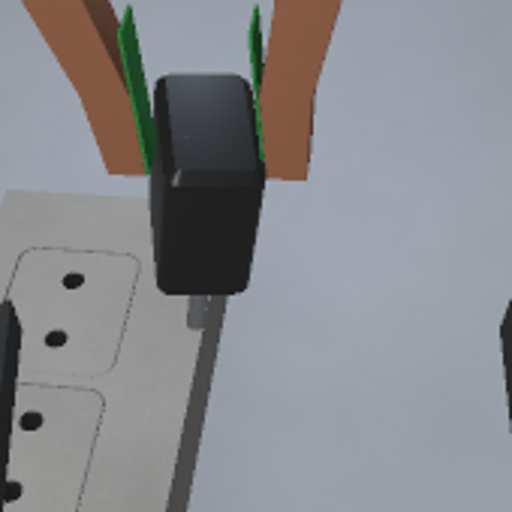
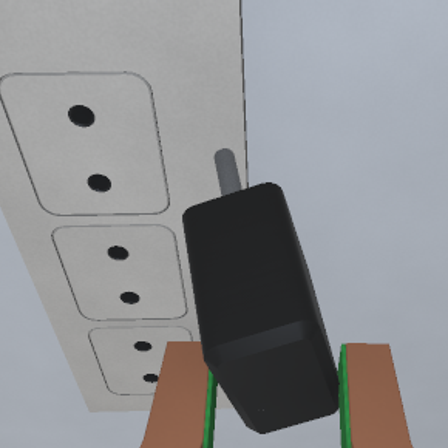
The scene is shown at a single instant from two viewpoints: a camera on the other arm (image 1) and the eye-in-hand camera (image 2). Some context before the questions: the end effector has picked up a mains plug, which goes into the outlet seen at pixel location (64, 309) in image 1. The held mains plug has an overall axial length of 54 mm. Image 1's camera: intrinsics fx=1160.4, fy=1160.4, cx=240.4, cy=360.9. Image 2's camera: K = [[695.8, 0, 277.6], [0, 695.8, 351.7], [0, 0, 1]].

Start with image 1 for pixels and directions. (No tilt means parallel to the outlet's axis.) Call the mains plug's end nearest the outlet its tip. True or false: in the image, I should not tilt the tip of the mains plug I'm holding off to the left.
True

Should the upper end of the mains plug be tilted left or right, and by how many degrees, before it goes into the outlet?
Left, 8 degrees

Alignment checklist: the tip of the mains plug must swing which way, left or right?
right

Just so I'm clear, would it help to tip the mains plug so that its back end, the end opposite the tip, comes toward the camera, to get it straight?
No

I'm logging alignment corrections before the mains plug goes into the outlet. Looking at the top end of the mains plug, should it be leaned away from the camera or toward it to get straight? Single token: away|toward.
away

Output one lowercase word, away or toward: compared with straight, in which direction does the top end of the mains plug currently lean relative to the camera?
toward

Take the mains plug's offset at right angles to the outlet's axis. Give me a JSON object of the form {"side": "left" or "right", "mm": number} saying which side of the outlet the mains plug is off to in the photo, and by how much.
{"side": "right", "mm": 31.0}

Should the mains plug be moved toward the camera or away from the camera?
away from the camera

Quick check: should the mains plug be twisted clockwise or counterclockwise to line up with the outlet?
clockwise

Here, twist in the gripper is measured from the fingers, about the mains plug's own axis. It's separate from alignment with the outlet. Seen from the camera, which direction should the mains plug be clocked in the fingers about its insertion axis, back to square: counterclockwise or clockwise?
clockwise
